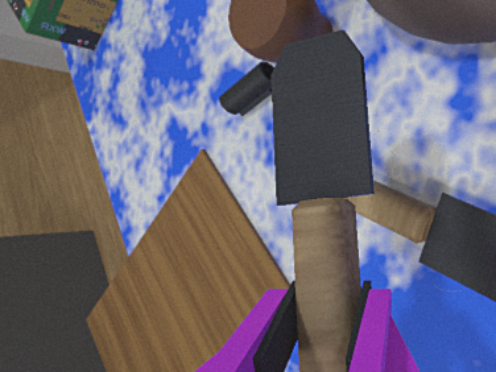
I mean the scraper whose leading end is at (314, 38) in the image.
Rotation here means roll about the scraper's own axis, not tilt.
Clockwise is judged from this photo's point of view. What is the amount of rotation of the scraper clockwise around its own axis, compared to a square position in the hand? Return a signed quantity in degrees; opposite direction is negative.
-19
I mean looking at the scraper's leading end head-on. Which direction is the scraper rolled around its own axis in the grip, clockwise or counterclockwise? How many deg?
19° clockwise
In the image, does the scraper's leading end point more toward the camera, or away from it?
away
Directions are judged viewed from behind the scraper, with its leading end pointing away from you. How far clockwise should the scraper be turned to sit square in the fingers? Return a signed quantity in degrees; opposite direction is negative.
19
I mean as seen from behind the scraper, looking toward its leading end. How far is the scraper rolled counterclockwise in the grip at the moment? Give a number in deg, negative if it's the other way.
19
